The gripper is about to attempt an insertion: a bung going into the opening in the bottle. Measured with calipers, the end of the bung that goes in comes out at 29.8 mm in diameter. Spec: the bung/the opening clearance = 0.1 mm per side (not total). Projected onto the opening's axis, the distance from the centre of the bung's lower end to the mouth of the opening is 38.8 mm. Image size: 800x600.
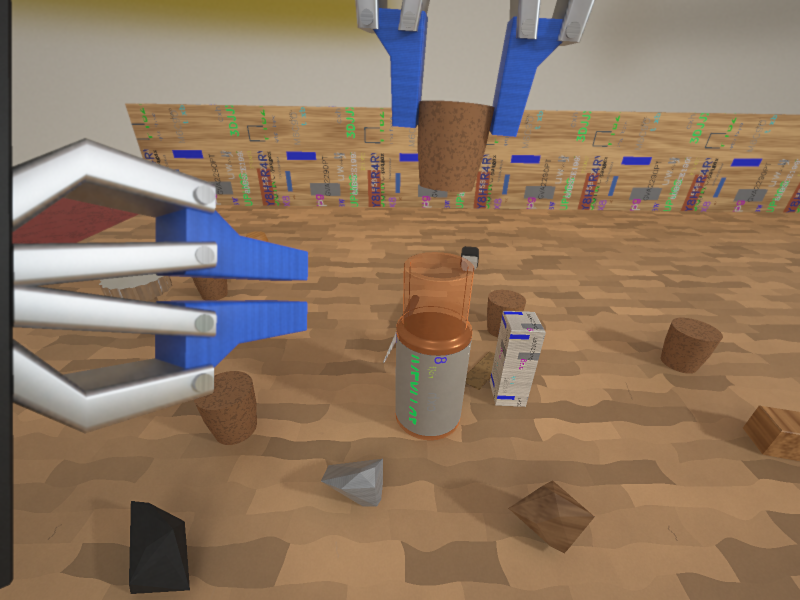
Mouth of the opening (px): [438, 265]
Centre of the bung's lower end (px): [445, 187]
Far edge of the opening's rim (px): [439, 254]
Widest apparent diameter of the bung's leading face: 53 px
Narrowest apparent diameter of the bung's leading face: 7 px
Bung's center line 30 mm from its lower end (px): [455, 114]
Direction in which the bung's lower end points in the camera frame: [-0.08, 0.90, 0.43]
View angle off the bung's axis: 83 deg
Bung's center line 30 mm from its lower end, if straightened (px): [451, 114]
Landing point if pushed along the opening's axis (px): [439, 264]
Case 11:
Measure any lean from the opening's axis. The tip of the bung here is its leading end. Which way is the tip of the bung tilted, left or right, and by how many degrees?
Left, 3 degrees
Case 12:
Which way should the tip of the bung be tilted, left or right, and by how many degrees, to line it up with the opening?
Right, 3 degrees
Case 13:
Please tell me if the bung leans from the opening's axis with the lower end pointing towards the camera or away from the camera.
Towards
